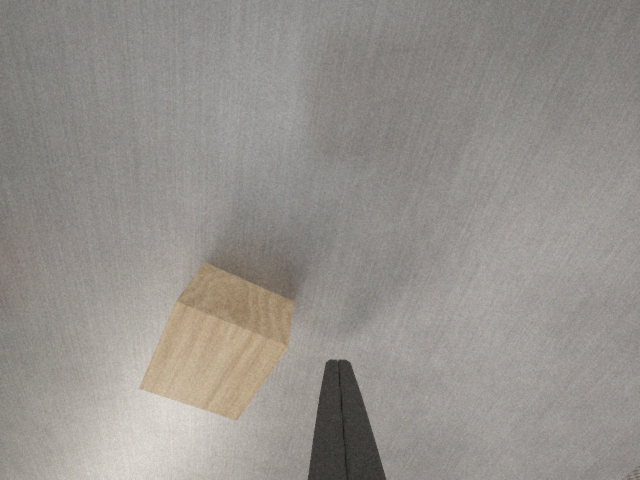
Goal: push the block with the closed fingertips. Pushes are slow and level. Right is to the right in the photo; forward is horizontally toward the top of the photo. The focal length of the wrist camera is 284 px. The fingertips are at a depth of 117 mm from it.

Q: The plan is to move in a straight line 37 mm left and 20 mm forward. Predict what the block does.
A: It slides, and turns counterclockwise by about 25° (seen from above).

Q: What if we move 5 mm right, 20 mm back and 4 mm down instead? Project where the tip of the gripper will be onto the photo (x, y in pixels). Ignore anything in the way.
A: (347, 386)

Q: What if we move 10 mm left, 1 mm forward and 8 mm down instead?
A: (313, 346)
